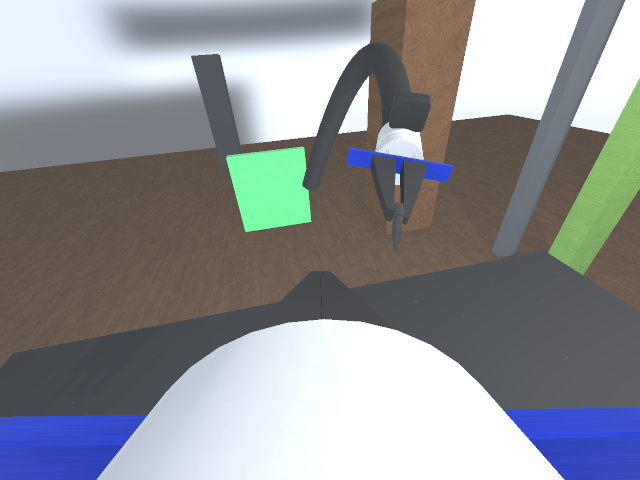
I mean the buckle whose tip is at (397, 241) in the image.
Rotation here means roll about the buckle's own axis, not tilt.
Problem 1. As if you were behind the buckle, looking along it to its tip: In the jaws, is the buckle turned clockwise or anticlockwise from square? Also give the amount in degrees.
Clockwise, 9 deg
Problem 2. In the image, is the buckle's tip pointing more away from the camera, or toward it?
Toward
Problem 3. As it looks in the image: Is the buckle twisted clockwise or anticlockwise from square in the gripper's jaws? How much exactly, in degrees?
Anticlockwise, 9 deg
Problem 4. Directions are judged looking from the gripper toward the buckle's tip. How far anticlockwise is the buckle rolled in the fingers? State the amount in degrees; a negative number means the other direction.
-9
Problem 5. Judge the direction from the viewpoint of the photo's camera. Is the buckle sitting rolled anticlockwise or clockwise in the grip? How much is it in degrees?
Anticlockwise, 9 deg
